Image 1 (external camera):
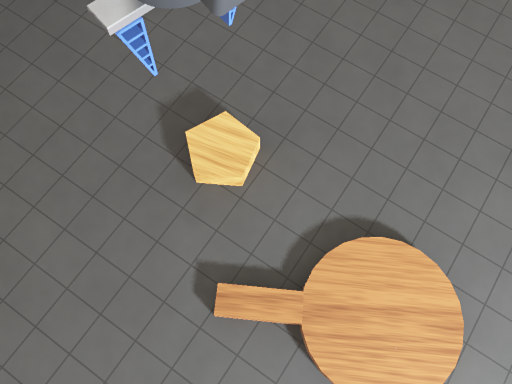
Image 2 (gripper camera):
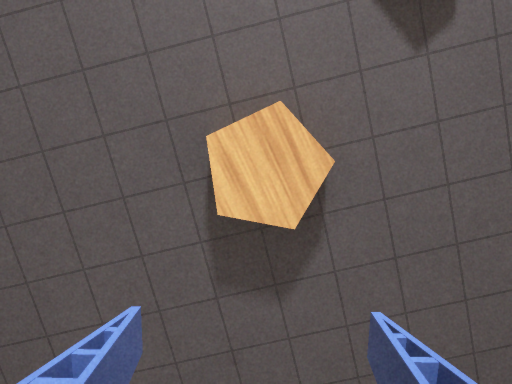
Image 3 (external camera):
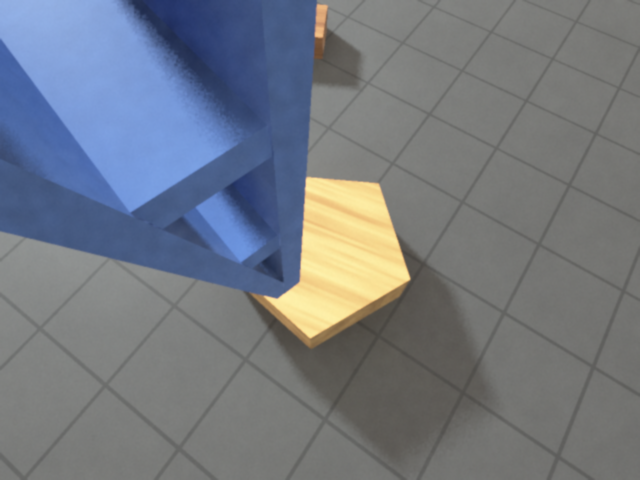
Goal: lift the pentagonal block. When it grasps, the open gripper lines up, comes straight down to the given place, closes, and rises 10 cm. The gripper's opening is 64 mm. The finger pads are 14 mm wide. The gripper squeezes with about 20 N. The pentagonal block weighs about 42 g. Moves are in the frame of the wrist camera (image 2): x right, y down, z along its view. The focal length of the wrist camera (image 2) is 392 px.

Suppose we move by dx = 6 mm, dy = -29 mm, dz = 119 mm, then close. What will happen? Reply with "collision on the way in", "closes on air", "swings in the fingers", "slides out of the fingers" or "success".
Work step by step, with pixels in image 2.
Open fingertips: (210, 208) and (320, 211)
Their height above the table: 7 mm
Way in: clear.
The fingers overlap it by 15 mm from their tips.
Width at the pads: 50 mm
Once gripped, the pads press on it about 20° from head-on.
Weight: about 42 g
Center of mass: (266, 166), 26 mm horizontally from the middle of where it's gripped
The pads can hold that.
Answer: success

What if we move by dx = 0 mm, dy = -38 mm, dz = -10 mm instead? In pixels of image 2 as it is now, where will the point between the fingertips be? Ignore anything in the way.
(255, 196)

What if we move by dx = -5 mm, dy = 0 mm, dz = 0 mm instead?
(237, 332)

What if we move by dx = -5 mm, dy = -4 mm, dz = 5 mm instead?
(237, 312)

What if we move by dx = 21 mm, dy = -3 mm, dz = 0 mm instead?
(330, 322)

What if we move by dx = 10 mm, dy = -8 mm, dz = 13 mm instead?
(287, 292)

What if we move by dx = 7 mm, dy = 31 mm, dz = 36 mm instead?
(273, 381)

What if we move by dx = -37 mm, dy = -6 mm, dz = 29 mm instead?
(152, 285)
